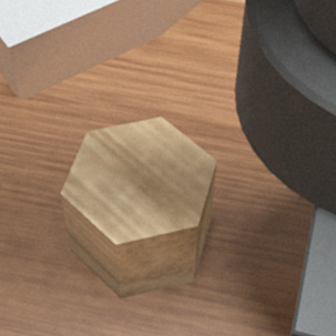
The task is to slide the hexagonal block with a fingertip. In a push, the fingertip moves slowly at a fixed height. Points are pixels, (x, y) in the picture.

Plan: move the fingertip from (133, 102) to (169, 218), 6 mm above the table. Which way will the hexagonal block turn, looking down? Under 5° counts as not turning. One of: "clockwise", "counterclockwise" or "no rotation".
clockwise
